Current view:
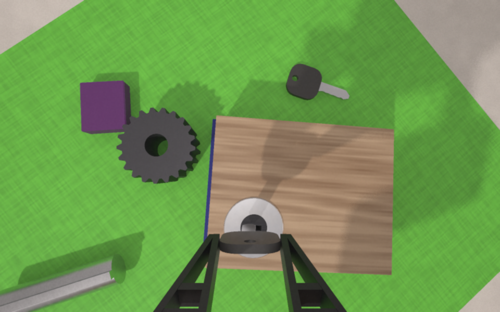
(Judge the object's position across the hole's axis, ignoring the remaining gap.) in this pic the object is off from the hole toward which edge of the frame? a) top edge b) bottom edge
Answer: a

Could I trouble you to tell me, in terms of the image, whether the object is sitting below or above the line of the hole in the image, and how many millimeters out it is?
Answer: Above, 1.4 mm

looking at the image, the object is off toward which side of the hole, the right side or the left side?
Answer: the left side

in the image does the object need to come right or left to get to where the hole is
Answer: right

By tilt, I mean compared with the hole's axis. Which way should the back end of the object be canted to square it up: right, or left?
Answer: It should be canted right.

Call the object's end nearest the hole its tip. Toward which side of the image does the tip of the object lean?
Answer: Right

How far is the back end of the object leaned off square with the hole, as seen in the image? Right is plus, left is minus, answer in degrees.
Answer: -4°
